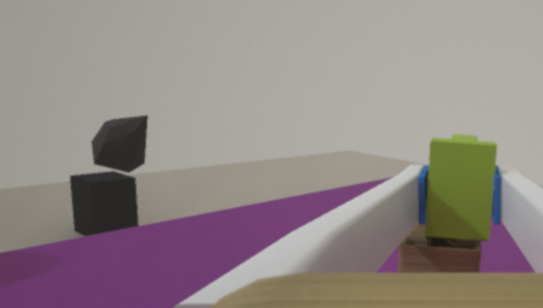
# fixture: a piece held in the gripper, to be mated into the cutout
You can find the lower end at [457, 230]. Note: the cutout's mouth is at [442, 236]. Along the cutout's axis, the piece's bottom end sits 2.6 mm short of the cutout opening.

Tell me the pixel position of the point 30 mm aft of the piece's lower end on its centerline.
[463, 152]
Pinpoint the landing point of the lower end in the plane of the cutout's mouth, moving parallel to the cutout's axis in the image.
[457, 236]
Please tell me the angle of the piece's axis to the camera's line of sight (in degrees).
73 degrees
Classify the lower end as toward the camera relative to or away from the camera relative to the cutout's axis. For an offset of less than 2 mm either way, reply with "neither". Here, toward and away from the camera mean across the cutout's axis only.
neither
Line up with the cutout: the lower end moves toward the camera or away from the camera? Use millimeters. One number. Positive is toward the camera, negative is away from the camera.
0.6
